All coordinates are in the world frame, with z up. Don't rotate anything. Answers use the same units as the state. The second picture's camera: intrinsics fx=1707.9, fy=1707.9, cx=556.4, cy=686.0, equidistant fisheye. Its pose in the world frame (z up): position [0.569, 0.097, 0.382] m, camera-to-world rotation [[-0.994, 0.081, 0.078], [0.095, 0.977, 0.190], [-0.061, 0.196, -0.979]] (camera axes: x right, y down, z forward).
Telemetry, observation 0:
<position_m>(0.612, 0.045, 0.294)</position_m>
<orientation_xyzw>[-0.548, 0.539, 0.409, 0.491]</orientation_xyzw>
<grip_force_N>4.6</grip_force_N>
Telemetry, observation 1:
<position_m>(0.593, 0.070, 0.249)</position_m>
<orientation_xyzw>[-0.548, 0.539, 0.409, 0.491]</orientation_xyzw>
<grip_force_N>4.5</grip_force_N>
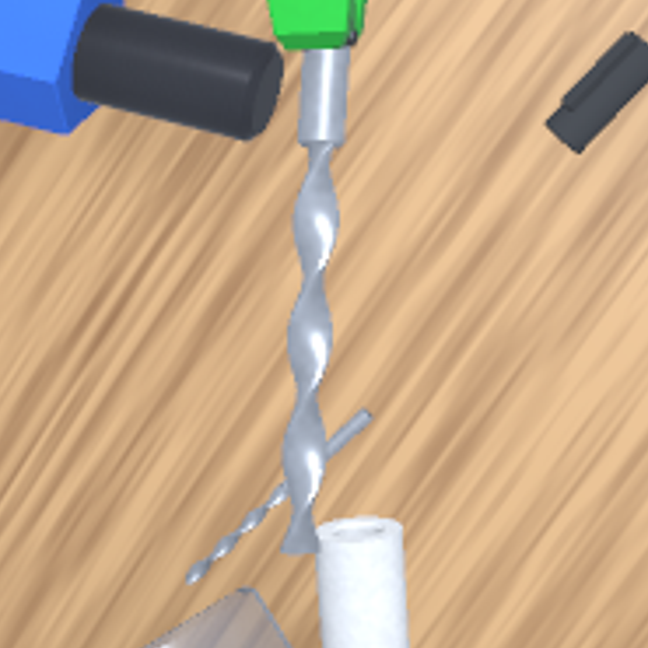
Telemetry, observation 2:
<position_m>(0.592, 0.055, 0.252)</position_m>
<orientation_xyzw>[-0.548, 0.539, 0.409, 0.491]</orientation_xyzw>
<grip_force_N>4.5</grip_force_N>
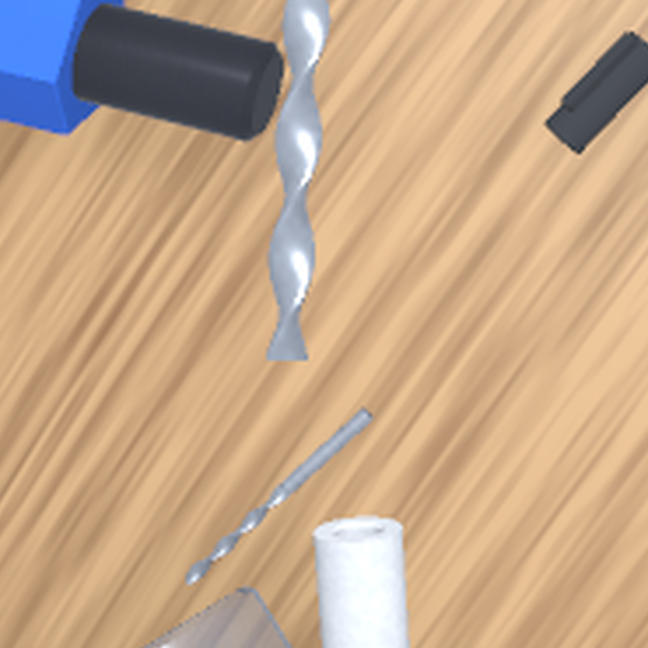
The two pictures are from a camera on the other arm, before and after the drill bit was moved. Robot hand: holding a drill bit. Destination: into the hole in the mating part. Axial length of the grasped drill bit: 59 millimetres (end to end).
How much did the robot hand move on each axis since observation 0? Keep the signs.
(-0.020, 0.010, -0.042)
